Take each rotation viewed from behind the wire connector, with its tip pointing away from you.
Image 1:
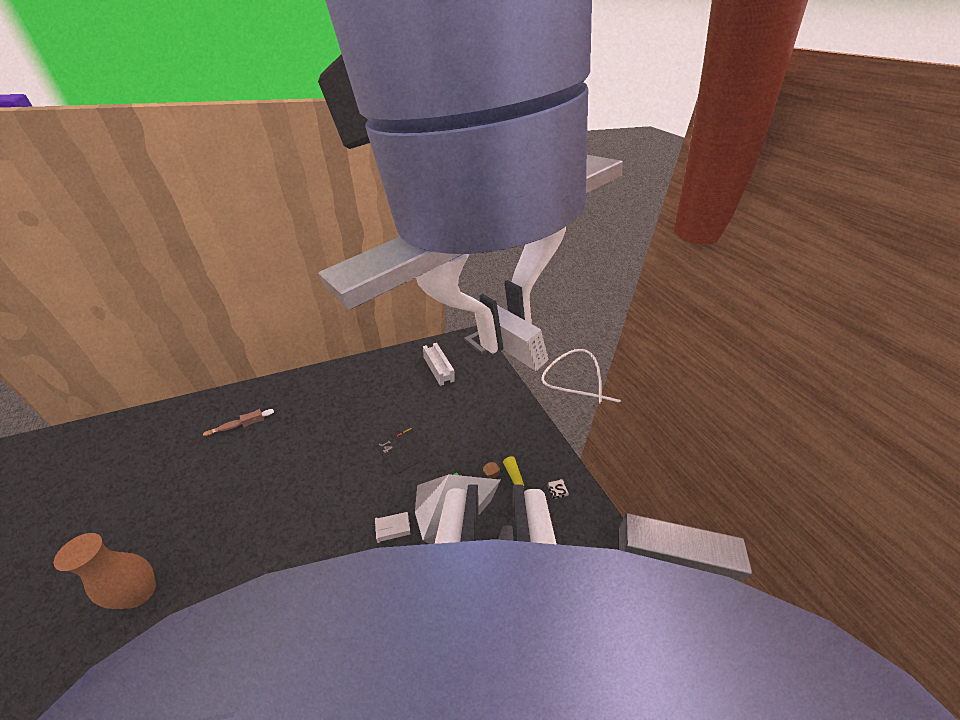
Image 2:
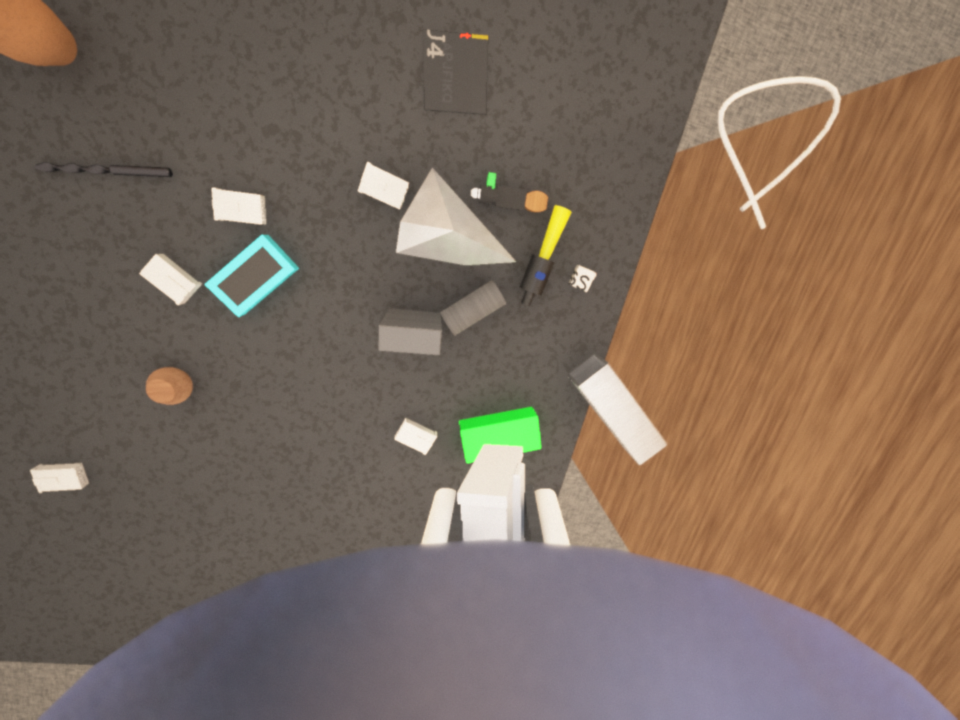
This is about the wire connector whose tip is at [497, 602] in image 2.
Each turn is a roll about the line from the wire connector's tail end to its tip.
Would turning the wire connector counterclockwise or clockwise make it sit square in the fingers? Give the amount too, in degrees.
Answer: 11° counterclockwise
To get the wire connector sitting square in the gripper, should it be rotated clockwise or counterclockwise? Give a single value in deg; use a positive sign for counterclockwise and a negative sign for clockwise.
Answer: +11
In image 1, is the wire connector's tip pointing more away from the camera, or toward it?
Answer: toward
